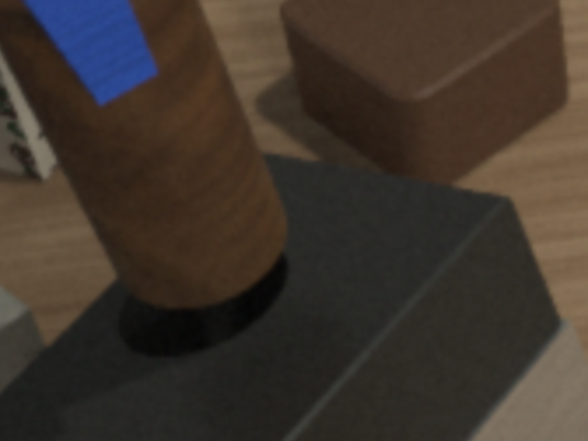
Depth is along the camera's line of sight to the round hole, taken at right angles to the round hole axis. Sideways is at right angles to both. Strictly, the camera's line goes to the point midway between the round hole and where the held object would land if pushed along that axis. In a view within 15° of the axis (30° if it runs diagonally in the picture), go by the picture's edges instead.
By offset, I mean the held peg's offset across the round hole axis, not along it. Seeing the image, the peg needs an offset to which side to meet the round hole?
The left
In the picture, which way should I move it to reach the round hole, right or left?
left
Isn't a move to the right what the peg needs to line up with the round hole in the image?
No
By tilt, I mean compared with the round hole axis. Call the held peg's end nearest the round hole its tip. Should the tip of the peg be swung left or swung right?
It should be swung right.
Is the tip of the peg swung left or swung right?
It's swung left.
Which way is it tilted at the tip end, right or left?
left
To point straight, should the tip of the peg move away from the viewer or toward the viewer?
toward
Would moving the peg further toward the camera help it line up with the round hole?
No
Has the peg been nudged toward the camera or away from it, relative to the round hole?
Toward it
